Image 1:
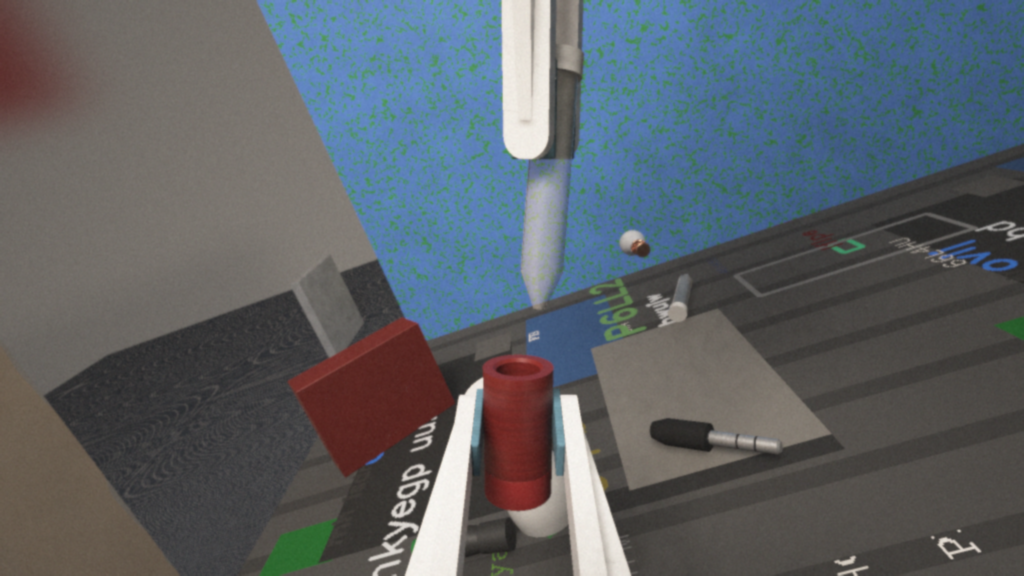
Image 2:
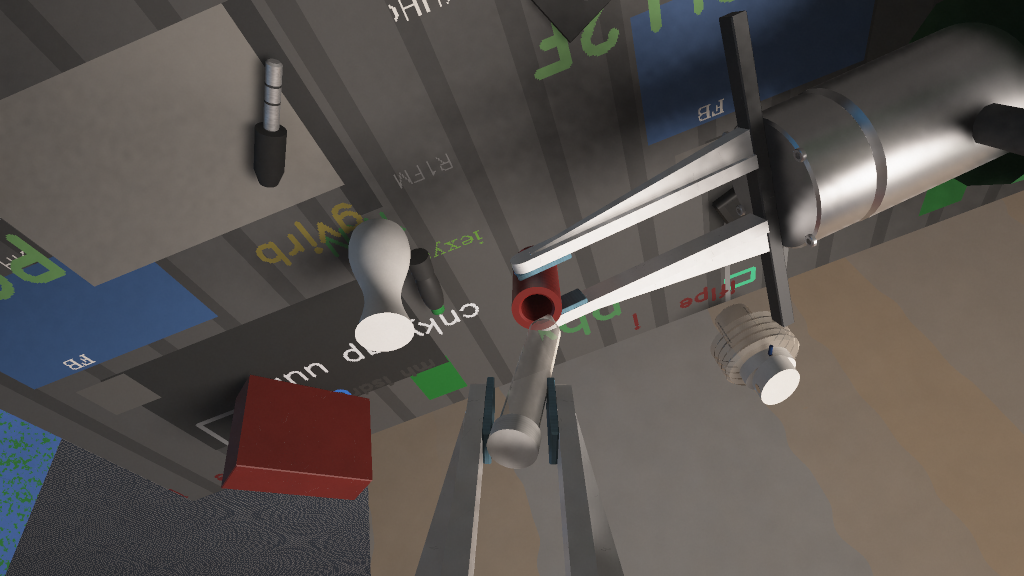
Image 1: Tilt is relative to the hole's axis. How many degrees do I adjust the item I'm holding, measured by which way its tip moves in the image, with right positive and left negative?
4.0°

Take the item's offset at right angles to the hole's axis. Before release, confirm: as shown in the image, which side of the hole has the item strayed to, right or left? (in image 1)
Right

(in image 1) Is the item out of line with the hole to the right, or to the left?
right

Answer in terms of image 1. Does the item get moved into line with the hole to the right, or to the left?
left

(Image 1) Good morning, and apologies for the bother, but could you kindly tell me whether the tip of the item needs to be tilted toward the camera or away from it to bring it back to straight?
Away

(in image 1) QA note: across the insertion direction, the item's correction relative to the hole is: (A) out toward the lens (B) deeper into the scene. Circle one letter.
B

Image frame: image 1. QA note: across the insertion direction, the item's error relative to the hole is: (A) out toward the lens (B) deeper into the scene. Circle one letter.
A

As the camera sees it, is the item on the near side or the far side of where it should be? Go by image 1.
the near side
